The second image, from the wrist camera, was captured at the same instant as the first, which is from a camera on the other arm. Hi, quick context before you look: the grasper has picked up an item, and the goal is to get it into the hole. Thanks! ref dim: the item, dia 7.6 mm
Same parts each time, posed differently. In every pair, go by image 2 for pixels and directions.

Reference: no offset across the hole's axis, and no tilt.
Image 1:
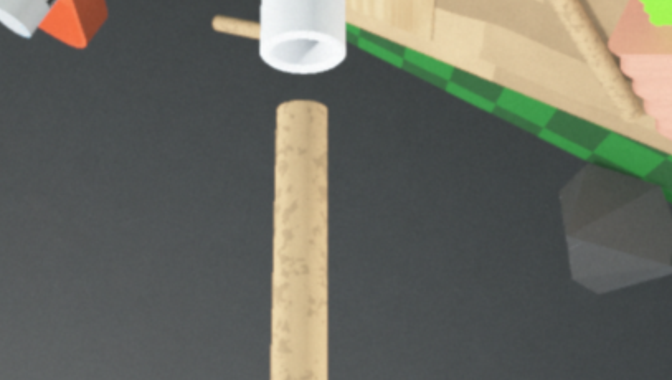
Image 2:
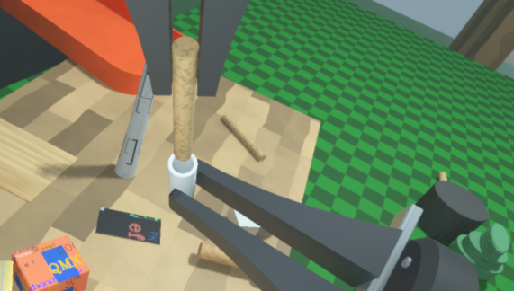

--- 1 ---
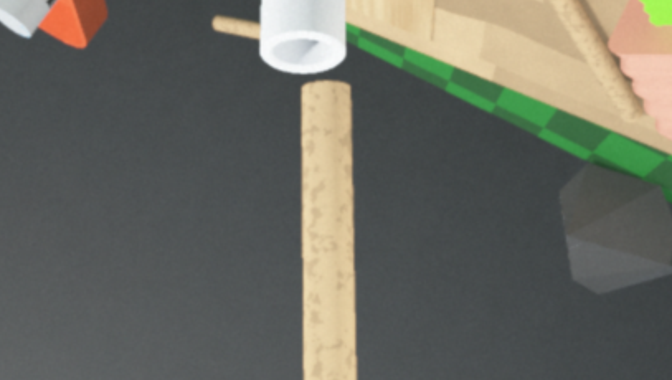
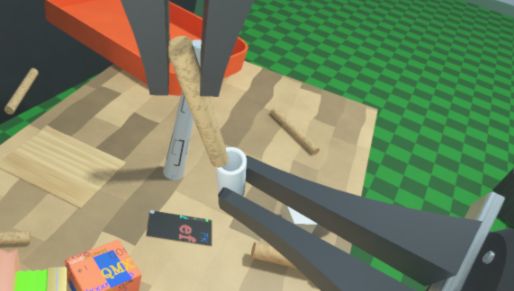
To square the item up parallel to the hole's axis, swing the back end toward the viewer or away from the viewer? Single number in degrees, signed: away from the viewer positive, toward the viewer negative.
-4
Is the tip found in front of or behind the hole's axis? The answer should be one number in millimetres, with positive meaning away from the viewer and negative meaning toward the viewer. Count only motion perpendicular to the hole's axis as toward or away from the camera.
-1
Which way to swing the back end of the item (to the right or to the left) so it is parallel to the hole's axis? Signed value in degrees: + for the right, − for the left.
8
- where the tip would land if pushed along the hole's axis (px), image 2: [220, 164]

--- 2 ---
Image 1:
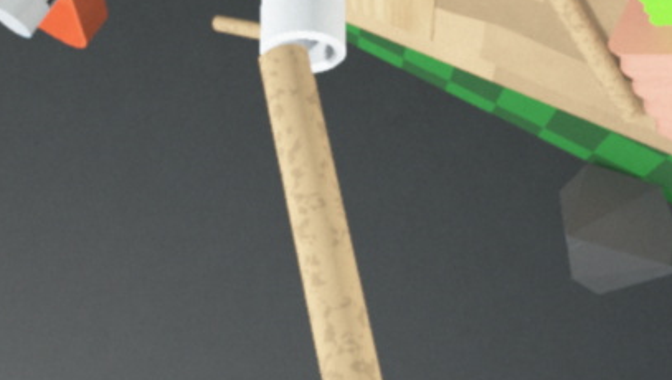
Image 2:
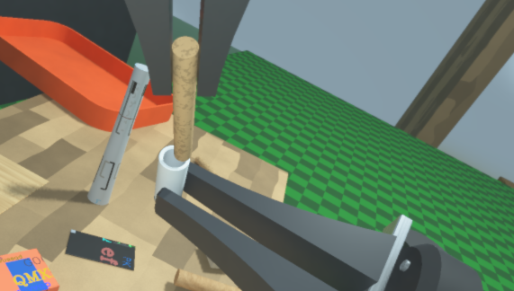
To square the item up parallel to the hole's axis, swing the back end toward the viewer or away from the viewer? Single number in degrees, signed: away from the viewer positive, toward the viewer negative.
11
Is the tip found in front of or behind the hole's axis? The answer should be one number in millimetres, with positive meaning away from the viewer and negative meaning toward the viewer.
2
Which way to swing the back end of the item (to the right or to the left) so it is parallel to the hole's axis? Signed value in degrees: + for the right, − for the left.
5
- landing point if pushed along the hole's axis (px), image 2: [182, 155]

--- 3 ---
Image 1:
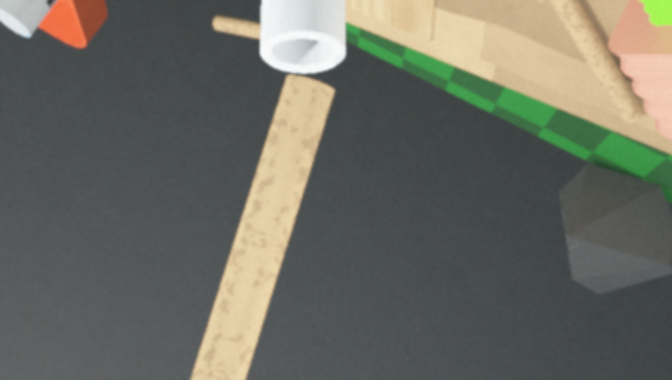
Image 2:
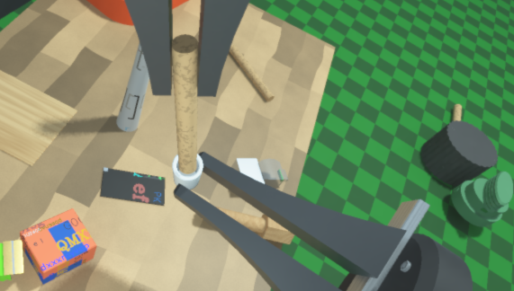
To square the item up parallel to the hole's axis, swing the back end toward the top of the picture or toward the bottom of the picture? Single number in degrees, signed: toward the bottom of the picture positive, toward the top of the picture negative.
21
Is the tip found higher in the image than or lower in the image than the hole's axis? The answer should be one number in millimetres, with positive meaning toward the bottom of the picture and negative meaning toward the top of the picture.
1
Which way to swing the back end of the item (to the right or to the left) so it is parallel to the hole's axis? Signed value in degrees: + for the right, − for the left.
2
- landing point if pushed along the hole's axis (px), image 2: [187, 168]

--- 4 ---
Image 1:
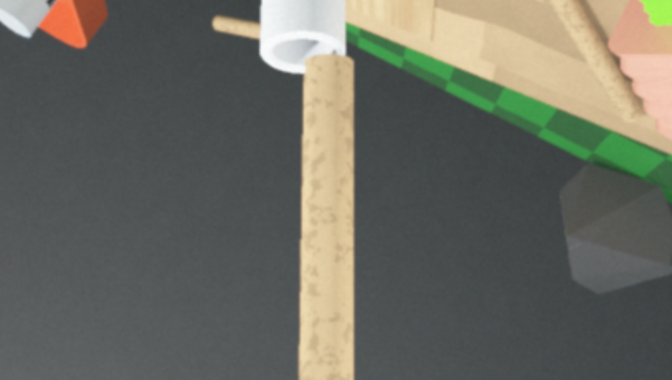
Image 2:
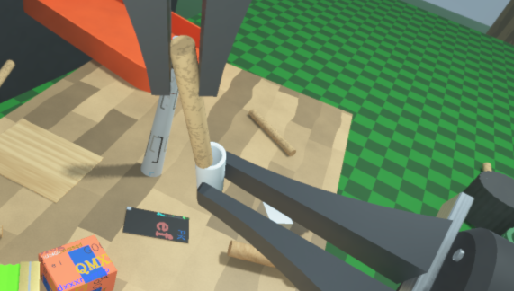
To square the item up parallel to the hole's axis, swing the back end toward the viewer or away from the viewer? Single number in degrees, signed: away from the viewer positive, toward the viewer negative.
-4
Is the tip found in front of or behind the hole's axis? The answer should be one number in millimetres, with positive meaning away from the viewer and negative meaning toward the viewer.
-3
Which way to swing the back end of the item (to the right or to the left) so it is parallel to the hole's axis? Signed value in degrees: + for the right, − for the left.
5
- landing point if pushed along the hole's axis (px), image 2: [204, 161]

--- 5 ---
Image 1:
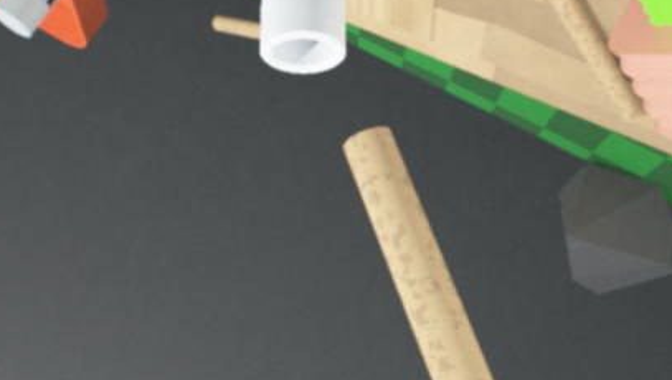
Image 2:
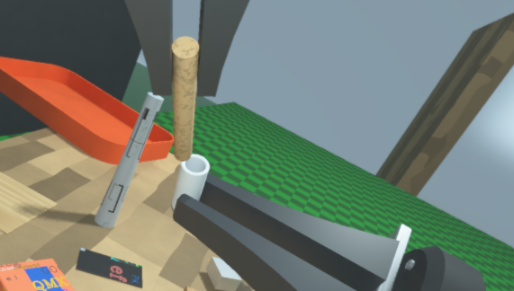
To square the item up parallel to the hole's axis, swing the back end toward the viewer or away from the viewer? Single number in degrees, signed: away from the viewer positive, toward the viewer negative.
19
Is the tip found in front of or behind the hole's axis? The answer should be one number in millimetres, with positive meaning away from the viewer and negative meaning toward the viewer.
-8
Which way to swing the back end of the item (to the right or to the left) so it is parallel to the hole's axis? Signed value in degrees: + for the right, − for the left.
5
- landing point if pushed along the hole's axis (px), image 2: [178, 173]
